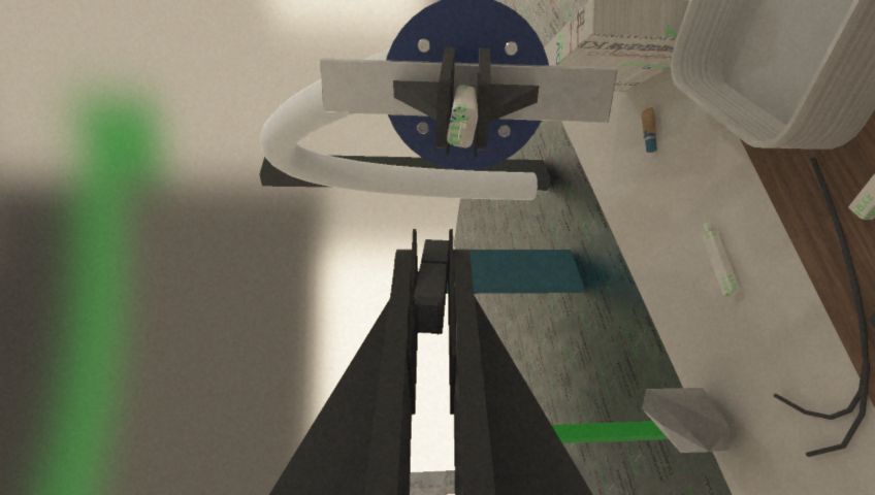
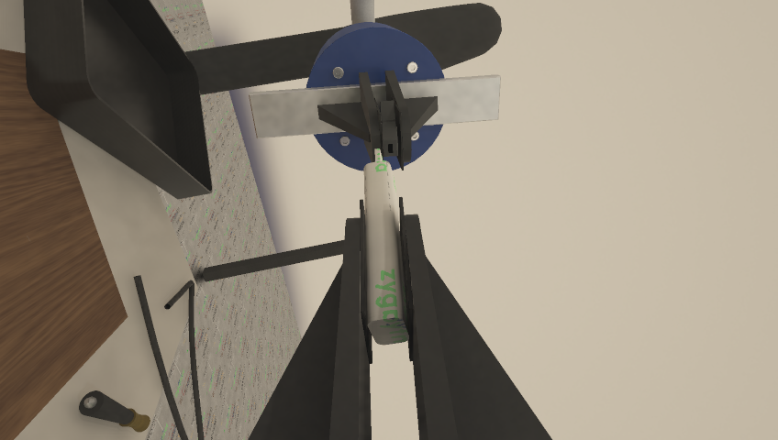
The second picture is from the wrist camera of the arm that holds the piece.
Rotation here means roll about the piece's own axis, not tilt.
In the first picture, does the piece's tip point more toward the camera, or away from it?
Toward

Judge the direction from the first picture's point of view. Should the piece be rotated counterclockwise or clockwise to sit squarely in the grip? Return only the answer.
Counterclockwise

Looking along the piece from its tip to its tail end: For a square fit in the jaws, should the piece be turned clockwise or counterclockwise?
Counterclockwise
